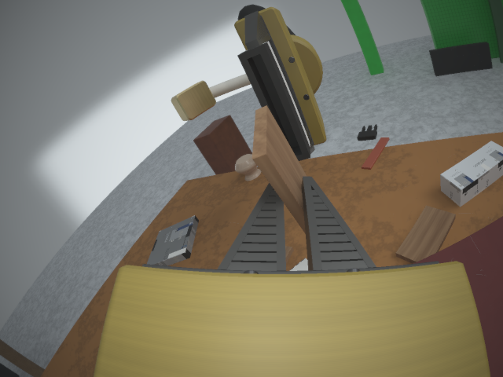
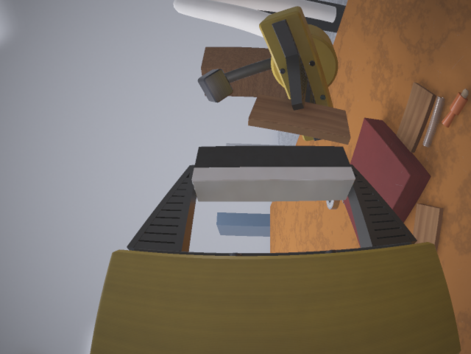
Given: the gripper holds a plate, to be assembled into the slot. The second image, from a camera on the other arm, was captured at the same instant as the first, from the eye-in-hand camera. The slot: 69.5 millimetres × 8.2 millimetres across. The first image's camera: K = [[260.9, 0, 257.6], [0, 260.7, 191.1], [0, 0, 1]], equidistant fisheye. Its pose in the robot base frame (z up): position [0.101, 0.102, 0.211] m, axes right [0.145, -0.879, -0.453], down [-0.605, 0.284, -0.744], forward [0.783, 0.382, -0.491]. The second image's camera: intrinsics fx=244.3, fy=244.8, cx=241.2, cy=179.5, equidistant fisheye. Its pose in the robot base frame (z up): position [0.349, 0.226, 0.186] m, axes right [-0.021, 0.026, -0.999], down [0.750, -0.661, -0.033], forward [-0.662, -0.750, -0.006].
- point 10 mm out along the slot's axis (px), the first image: [275, 114]
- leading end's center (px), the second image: [299, 131]
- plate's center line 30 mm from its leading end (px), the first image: [293, 198]
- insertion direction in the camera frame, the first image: [0.15, -0.60, 0.78]

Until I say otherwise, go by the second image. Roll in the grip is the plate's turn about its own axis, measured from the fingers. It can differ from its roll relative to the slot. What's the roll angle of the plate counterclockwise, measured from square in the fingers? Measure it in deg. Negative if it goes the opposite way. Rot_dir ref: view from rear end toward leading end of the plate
+26.5
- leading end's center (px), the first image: [289, 155]
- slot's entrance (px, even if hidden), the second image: [271, 157]
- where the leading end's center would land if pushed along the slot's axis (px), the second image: [306, 159]
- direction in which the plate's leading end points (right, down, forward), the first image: [0.03, -0.75, 0.66]

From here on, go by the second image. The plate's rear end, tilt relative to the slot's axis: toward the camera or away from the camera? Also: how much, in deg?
away, 4.6 degrees

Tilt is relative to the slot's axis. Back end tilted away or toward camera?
away
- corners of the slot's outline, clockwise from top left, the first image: [247, 59], [260, 53], [302, 154], [290, 157]
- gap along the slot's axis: 26.5 mm

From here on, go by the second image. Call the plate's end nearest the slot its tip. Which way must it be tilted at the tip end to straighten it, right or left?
right

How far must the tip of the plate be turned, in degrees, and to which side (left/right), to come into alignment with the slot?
11.8 degrees, right
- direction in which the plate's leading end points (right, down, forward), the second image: [-0.24, 0.71, -0.66]
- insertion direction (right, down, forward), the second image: [-0.02, 0.75, -0.66]
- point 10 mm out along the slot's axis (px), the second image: [270, 145]
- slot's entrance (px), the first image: [276, 108]
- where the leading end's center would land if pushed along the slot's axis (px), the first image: [291, 135]

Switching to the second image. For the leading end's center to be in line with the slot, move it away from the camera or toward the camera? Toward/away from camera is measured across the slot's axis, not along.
toward

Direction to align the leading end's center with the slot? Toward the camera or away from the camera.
toward
